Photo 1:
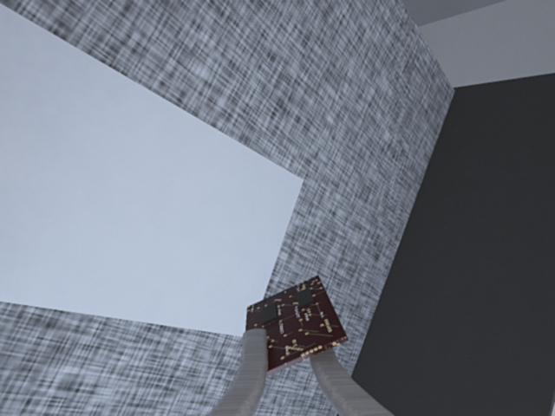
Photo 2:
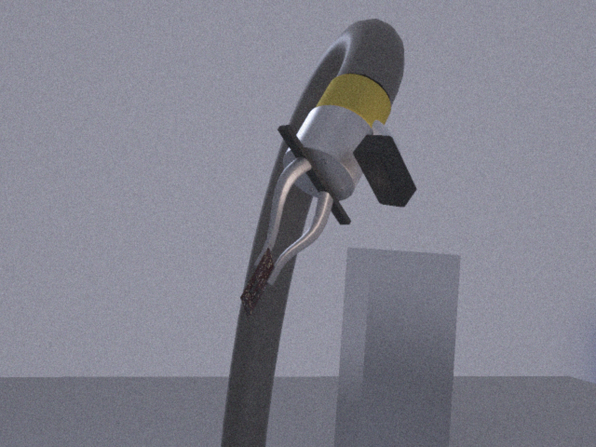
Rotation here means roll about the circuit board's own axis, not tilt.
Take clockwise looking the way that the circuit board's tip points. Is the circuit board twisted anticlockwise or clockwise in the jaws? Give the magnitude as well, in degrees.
anticlockwise, 24 deg
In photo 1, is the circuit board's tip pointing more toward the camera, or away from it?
away
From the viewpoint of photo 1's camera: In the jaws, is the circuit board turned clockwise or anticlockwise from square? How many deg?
anticlockwise, 24 deg
